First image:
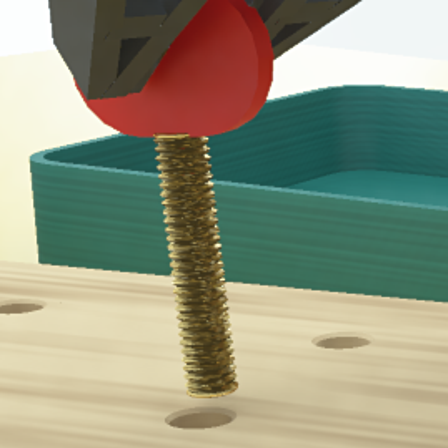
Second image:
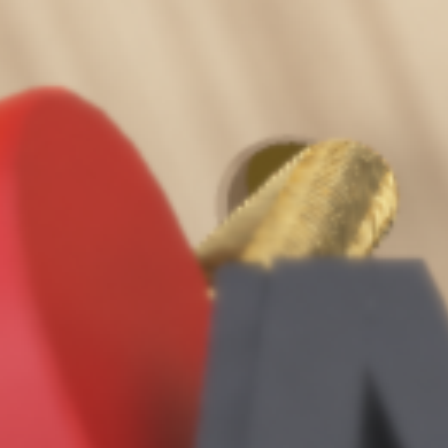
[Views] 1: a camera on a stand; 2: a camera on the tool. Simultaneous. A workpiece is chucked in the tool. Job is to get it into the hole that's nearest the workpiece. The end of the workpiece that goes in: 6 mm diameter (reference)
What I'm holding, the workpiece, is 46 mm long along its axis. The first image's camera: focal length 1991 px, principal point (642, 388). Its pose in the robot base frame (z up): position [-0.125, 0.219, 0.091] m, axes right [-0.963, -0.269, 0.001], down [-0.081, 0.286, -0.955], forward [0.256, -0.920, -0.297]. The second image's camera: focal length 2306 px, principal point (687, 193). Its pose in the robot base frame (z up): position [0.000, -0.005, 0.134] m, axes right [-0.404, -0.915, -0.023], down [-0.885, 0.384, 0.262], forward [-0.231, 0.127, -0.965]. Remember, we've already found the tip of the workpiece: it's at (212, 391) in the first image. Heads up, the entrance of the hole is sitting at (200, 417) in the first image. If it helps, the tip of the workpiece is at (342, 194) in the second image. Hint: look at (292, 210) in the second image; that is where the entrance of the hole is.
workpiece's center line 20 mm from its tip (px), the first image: (190, 218)
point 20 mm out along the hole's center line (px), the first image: (189, 244)
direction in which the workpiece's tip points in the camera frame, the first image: [0.06, 0.96, 0.28]
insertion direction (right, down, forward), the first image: [0.00, 0.95, 0.30]
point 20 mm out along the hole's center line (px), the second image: (204, 336)
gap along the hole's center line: 2.1 mm
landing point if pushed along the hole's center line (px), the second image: (349, 183)
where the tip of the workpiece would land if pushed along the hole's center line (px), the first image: (213, 409)
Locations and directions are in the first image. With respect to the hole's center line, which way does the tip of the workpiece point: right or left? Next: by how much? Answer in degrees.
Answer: 3° right
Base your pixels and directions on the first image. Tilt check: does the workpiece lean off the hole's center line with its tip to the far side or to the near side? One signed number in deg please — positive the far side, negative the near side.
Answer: -2
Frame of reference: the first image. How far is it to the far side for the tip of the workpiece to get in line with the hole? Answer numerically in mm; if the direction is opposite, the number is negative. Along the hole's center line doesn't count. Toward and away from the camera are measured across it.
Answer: -2.9
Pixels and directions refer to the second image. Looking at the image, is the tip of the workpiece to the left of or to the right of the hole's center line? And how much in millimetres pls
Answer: 3.0 mm right
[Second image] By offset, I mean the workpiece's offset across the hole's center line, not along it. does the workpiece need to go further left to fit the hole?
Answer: yes
